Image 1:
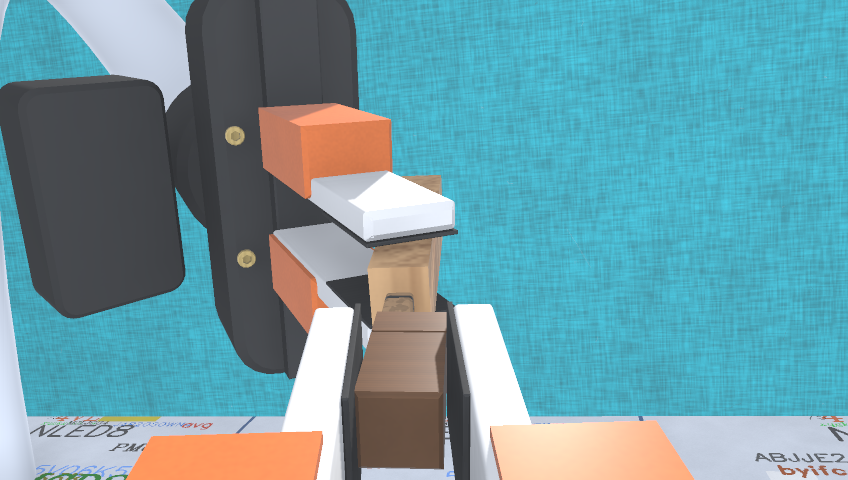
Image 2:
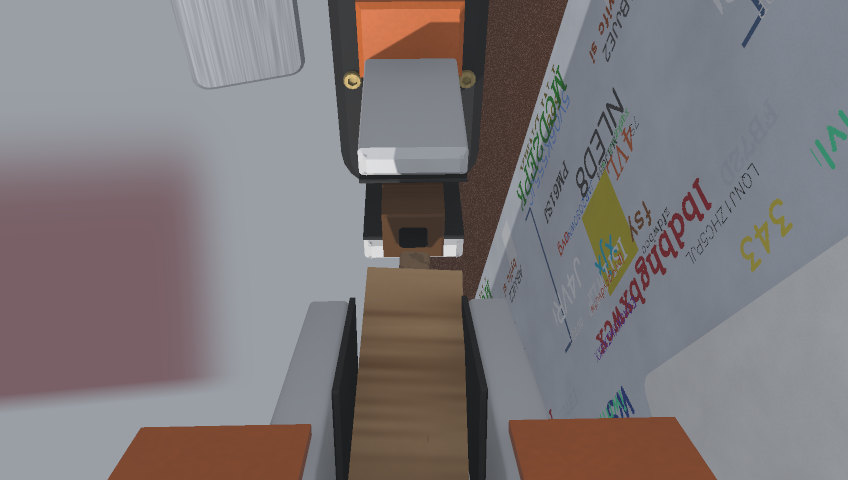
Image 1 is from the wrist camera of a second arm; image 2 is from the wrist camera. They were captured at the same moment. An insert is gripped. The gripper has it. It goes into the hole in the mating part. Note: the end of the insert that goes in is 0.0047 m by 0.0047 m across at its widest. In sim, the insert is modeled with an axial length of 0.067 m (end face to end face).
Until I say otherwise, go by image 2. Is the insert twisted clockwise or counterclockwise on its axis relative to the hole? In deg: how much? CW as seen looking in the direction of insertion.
Clockwise, 2 degrees
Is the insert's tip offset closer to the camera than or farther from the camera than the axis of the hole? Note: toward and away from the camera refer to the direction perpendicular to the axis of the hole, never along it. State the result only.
Closer
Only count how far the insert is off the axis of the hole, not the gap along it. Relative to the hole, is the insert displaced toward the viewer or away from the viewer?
Toward the viewer
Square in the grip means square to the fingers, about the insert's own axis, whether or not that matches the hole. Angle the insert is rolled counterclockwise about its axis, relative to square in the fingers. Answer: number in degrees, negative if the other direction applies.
-2
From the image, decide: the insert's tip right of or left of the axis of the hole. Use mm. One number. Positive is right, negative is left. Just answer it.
0.1
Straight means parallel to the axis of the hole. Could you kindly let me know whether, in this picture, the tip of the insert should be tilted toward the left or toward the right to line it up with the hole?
The tip should be tilted toward the left.
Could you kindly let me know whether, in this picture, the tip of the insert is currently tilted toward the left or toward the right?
The tip is tilted toward the right.
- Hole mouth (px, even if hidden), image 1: x=412, y=342
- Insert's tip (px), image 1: x=397, y=320
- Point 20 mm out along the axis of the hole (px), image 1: x=420, y=292
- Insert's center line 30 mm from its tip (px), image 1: x=411, y=254
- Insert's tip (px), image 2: x=414, y=261
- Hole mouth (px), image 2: x=413, y=237
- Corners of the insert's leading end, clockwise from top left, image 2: x=399, y=250, x=430, y=251, x=428, y=271, x=399, y=270
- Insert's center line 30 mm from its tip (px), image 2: x=409, y=439
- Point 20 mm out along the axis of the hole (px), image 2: x=415, y=335
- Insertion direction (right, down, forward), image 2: [-0.03, -0.73, 0.69]
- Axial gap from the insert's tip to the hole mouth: 8.0 mm
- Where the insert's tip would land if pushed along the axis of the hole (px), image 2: x=413, y=224
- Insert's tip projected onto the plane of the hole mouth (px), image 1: x=392, y=342
